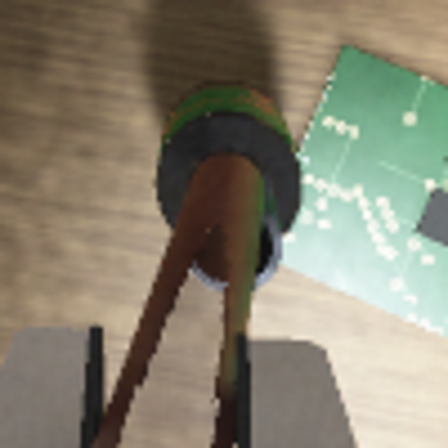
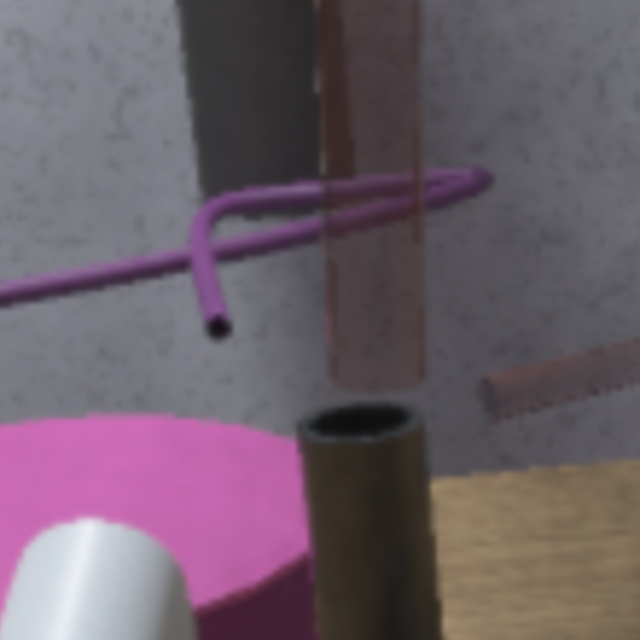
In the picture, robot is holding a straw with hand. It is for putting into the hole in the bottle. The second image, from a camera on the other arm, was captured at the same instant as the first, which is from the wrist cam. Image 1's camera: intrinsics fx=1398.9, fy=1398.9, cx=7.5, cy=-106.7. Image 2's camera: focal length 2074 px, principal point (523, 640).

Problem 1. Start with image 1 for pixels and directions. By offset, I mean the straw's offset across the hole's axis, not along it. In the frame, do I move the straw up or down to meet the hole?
down

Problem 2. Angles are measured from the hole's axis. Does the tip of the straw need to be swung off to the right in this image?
No.
